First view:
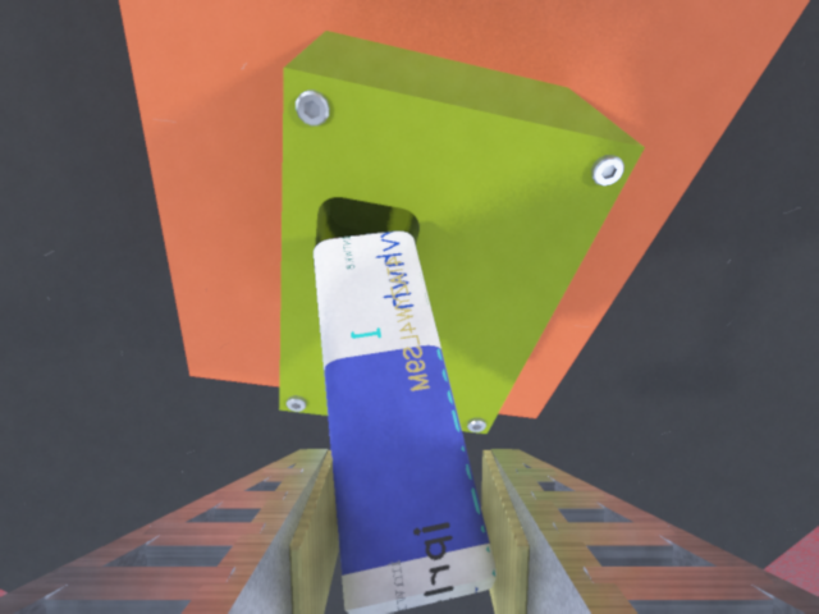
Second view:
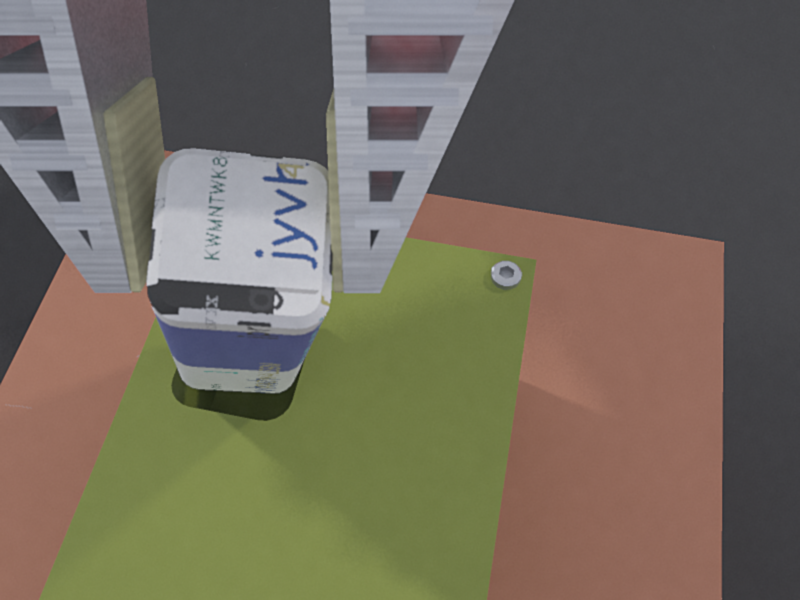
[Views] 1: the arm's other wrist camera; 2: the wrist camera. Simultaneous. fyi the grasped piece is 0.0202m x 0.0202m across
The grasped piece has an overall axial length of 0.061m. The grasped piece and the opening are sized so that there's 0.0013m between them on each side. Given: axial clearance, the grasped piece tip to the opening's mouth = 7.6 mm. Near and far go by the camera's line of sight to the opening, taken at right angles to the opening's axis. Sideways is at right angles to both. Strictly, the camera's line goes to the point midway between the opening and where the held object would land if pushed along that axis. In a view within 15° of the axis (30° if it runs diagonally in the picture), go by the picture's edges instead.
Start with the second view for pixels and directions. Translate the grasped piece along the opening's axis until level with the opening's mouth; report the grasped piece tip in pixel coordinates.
[246, 355]
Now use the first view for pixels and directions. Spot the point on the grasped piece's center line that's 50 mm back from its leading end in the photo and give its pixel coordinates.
[407, 515]
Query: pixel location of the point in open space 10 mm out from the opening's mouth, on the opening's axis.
[361, 272]
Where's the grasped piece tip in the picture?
[365, 263]
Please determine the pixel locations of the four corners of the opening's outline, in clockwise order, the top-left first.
[318, 192], [424, 212], [404, 293], [312, 279]
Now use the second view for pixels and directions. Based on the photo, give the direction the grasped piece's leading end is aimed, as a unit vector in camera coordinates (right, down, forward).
[-0.18, 0.23, 0.96]
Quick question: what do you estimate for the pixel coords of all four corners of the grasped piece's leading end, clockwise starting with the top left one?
[194, 283], [293, 291], [287, 387], [185, 382]
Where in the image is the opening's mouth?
[242, 358]
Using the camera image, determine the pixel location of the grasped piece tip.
[240, 335]
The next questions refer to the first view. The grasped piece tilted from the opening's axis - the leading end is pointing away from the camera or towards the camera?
Towards
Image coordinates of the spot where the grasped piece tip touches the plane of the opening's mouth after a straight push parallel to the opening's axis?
[368, 245]
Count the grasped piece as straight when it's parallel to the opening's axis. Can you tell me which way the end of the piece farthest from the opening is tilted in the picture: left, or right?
Right
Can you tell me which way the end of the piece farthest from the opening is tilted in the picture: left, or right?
Right
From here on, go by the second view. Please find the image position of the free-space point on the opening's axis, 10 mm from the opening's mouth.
[234, 332]
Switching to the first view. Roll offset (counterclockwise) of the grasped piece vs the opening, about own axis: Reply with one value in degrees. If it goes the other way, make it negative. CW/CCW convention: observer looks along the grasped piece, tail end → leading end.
+12
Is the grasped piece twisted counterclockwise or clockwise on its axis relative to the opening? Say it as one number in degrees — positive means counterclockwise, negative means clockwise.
+12
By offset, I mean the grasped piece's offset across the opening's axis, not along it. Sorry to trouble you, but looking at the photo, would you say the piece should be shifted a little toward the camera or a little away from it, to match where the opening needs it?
away
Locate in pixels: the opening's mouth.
[365, 247]
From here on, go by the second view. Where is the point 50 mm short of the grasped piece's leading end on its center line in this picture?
[243, 260]
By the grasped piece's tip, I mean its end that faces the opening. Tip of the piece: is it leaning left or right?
Left.
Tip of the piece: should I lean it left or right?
Right.
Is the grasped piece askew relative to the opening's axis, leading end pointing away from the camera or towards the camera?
Away
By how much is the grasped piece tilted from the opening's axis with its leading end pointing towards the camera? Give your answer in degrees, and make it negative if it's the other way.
-21
